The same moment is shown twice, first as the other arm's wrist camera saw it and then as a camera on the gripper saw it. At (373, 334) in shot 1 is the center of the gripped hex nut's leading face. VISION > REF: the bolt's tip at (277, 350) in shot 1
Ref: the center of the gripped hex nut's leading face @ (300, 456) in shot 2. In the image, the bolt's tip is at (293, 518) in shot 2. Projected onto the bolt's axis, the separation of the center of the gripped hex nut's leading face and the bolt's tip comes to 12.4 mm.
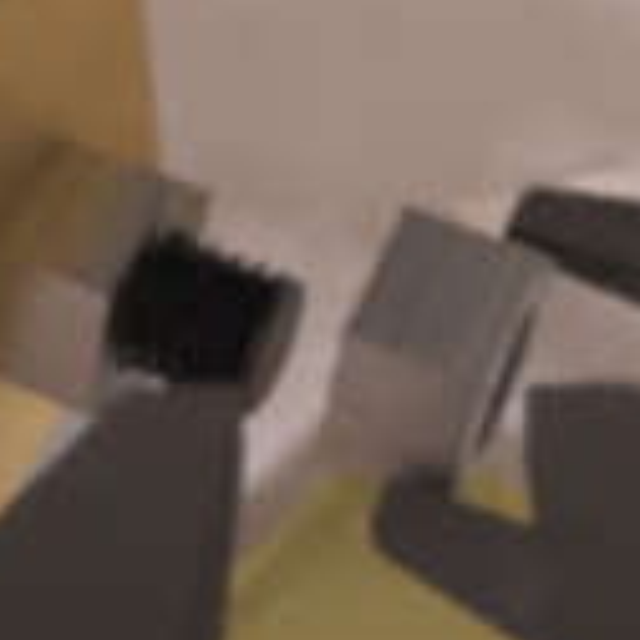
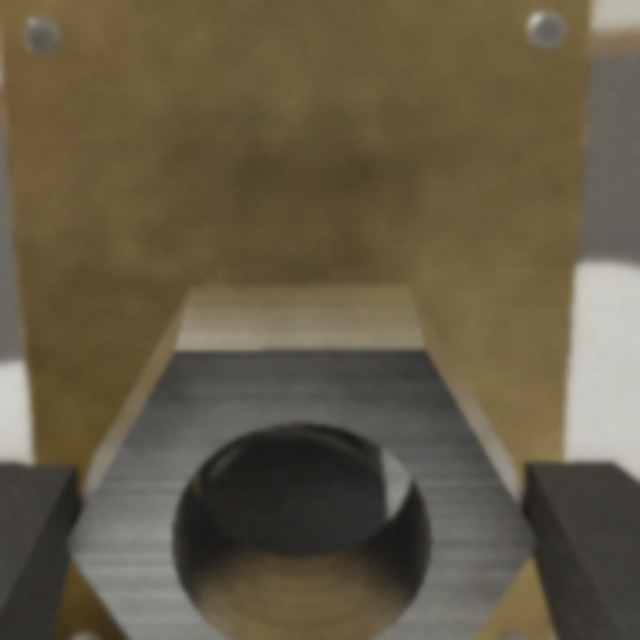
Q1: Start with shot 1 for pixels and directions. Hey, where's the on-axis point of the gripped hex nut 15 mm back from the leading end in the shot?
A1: (489, 377)
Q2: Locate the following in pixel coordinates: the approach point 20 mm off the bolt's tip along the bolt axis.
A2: (422, 407)
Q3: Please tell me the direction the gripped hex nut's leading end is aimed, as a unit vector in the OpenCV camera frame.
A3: [-0.92, -0.33, 0.21]
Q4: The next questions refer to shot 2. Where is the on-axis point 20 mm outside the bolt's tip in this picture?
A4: (293, 626)
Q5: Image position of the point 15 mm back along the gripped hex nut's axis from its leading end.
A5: (301, 532)
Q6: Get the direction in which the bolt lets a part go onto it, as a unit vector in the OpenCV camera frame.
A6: [0.01, -0.35, 0.94]
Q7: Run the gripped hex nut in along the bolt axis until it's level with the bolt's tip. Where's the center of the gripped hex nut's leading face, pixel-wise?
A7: (300, 402)
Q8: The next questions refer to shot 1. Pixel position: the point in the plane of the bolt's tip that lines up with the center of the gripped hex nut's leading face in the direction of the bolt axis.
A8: (279, 297)
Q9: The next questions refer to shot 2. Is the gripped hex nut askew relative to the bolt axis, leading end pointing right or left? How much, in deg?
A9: right, 0.1 degrees
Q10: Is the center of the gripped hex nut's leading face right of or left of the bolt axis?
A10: right
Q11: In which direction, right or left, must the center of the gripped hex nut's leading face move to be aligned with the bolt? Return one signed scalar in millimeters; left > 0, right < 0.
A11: 0.7
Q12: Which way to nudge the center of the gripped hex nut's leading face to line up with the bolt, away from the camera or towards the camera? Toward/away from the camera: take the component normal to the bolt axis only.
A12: away
